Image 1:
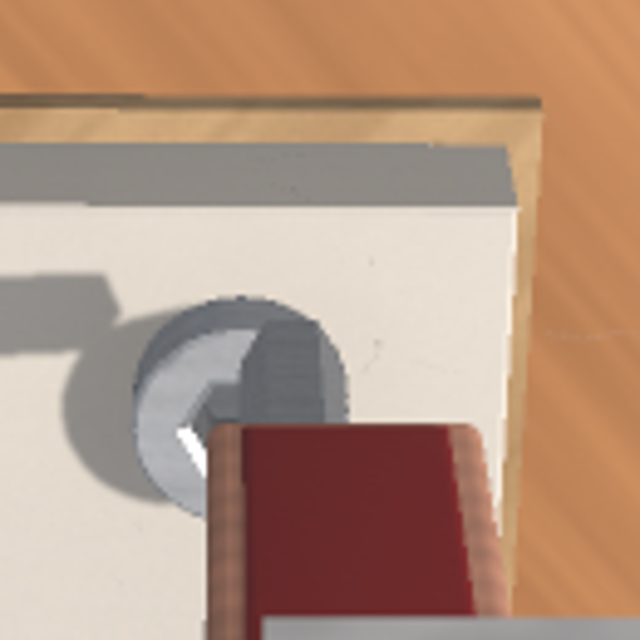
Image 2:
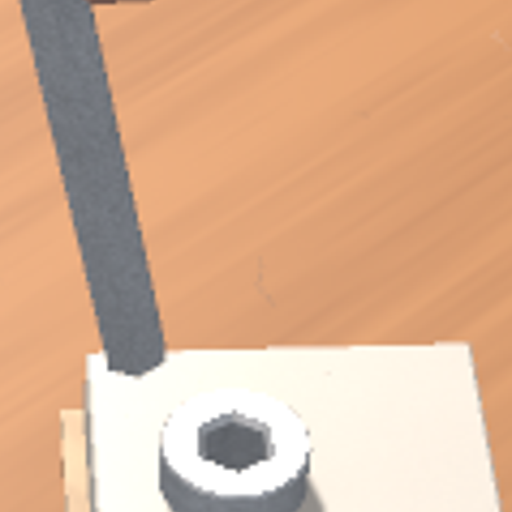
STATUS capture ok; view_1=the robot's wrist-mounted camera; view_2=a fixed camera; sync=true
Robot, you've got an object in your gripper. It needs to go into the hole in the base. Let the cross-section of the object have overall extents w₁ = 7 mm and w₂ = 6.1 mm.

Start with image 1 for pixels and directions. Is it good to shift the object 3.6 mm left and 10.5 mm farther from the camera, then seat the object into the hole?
Not yet. Tilt the object's rear end 10° farther from the camera, pivoting on its tip. Then make that move, and push it straight in.
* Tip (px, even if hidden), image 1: (291, 361)
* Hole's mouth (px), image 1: (240, 431)
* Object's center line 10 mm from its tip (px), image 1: (293, 403)
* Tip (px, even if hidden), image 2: (137, 356)
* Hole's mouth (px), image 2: (235, 441)
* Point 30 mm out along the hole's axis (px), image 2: (250, 237)
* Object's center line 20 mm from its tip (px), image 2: (105, 219)
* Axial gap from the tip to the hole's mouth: 9.8 mm
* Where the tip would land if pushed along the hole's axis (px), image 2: (135, 420)
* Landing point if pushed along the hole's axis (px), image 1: (290, 301)
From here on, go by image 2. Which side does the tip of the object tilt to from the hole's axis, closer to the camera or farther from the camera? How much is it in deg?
1° farther
